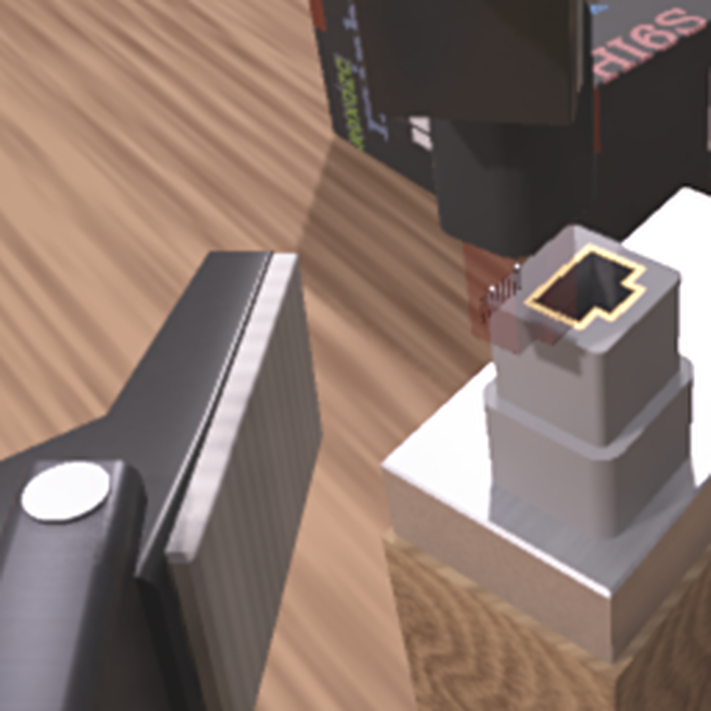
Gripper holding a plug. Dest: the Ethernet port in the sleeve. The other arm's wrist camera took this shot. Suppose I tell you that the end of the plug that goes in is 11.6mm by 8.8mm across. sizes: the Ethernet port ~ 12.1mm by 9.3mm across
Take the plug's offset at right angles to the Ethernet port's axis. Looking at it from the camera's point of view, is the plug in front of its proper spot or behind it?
front
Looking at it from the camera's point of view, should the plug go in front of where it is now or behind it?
behind
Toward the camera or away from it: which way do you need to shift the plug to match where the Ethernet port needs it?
Away
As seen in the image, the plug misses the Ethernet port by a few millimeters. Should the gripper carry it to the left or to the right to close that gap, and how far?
To the right, 7.3 mm
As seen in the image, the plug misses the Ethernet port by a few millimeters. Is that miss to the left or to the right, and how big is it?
To the left, 7.3 mm
